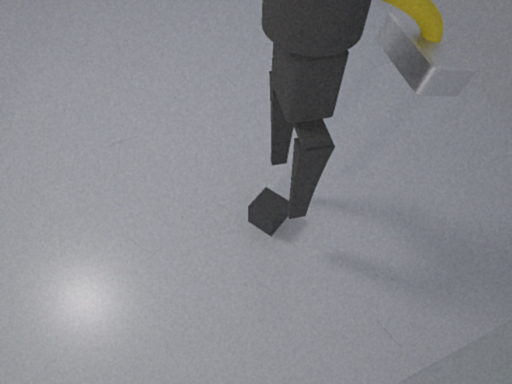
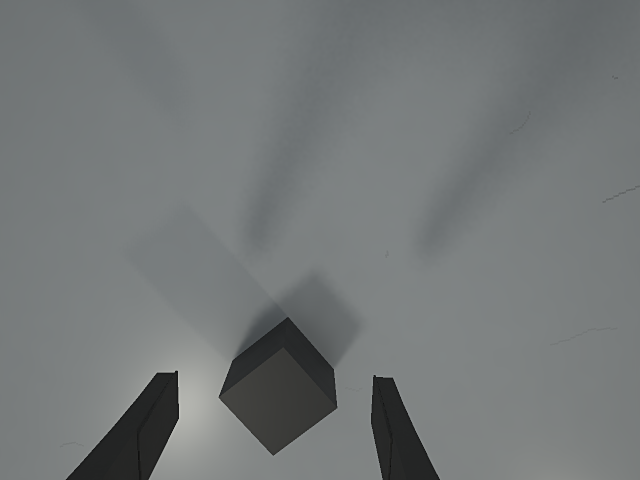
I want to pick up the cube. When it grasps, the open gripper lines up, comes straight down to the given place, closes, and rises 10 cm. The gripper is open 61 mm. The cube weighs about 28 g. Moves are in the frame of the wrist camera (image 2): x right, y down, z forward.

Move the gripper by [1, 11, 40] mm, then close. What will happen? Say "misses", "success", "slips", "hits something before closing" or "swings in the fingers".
success

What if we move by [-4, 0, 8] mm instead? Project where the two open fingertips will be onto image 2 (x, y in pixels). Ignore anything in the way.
[173, 386] and [357, 390]

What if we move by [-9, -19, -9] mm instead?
[138, 339] and [343, 343]
